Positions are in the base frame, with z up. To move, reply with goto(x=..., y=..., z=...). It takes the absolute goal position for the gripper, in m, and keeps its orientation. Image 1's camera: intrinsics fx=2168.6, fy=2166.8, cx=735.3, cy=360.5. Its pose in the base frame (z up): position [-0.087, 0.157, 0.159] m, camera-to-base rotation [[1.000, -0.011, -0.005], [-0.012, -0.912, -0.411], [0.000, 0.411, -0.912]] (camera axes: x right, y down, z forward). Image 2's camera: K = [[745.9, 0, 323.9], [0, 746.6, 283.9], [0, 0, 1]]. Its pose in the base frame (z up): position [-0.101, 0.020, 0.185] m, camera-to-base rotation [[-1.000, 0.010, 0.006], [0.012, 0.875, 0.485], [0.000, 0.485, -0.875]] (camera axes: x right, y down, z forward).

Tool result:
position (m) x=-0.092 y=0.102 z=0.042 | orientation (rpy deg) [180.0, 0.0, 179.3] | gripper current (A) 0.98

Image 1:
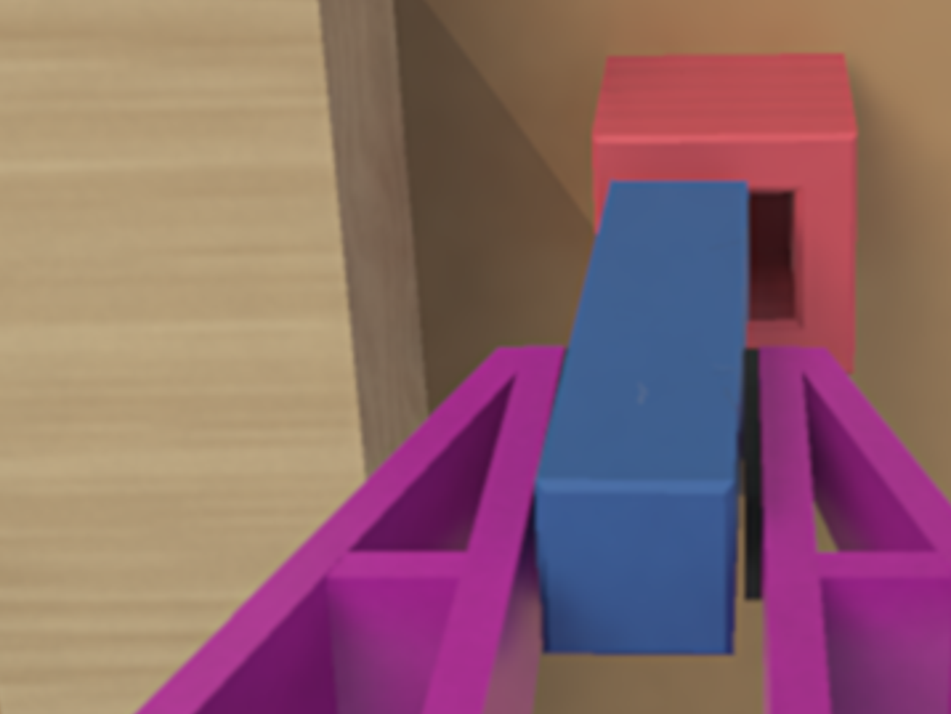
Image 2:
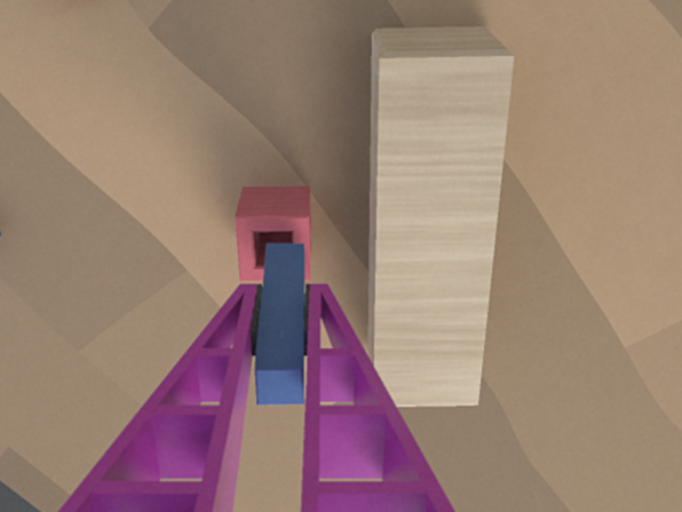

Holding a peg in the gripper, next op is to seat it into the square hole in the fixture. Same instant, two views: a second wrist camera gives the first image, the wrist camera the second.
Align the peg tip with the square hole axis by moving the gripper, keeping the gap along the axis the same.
goto(x=-0.089, y=0.100, z=0.042)
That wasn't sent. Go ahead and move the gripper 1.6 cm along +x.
goto(x=-0.076, y=0.102, z=0.042)
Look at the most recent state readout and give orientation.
[180.0, 0.0, 179.3]
